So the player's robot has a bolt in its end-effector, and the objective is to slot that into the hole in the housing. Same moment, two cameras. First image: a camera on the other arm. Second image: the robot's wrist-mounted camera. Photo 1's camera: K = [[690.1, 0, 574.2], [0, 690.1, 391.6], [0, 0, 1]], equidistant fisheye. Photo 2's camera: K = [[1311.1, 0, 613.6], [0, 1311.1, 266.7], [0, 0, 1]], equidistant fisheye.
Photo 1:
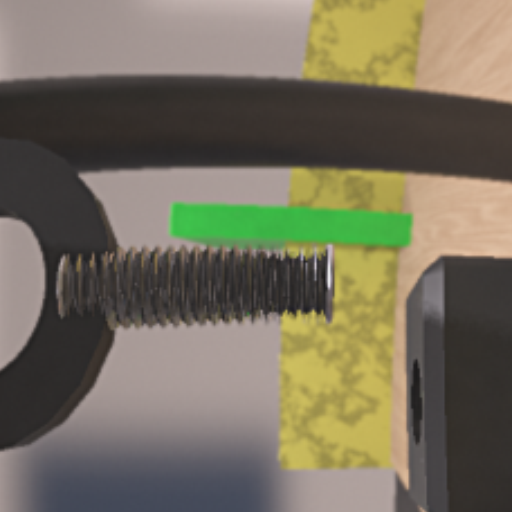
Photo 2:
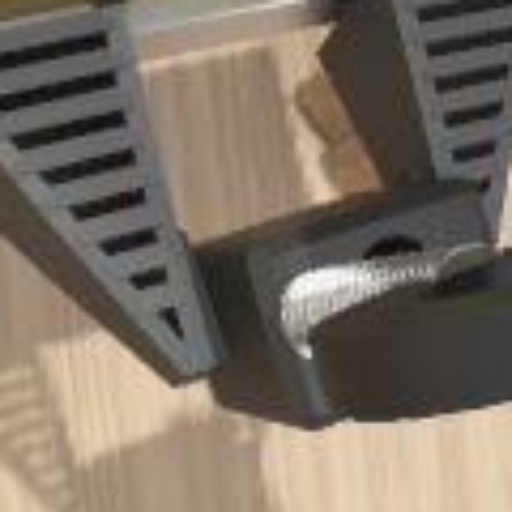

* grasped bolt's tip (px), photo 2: (323, 315)
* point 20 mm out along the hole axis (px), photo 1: (252, 404)
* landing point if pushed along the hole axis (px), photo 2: (288, 313)
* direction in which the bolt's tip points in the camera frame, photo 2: [-0.58, 0.07, 0.81]
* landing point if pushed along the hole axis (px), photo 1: (416, 285)
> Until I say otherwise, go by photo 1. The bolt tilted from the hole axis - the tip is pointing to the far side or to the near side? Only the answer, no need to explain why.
far side
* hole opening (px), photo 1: (416, 402)
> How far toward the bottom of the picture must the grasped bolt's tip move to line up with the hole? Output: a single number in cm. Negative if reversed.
1.42
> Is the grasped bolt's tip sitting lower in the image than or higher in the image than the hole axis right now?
higher
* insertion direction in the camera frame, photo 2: [-0.58, 0.02, 0.81]
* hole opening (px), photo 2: (398, 281)
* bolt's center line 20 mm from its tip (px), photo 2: (408, 307)
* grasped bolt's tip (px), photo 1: (332, 284)
